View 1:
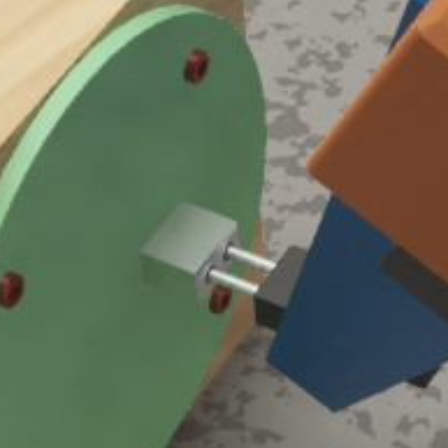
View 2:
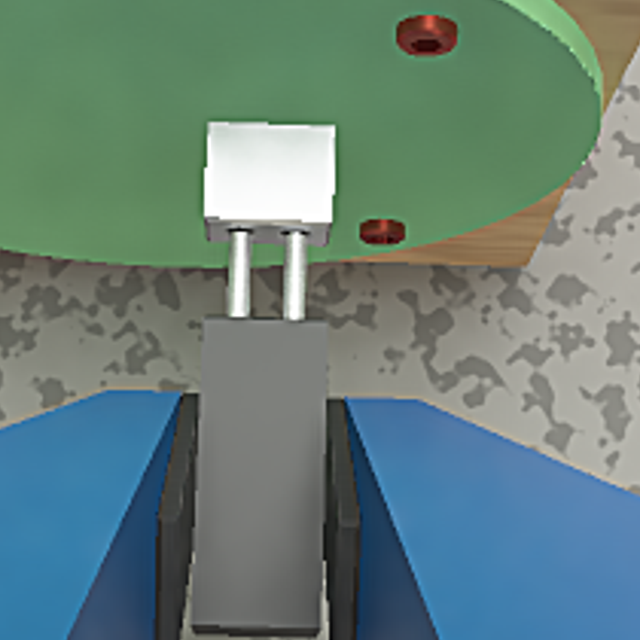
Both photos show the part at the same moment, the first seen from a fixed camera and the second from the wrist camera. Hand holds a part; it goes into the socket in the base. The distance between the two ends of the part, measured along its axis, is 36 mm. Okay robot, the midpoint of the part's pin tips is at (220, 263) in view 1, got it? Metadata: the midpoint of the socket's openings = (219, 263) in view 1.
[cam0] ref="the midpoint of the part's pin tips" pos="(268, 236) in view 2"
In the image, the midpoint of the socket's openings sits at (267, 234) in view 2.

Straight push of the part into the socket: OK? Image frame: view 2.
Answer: Yes. It's lined up and straight, so guide it straight in.
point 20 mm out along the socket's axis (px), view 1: (340, 311)
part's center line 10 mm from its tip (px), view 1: (281, 286)
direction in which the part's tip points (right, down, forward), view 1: [-0.90, -0.36, 0.26]
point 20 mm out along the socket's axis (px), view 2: (259, 447)
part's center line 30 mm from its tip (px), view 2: (257, 560)
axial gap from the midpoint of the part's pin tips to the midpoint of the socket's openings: 0 mm
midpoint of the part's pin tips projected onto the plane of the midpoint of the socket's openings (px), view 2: (268, 234)
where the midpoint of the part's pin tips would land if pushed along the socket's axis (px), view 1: (219, 262)
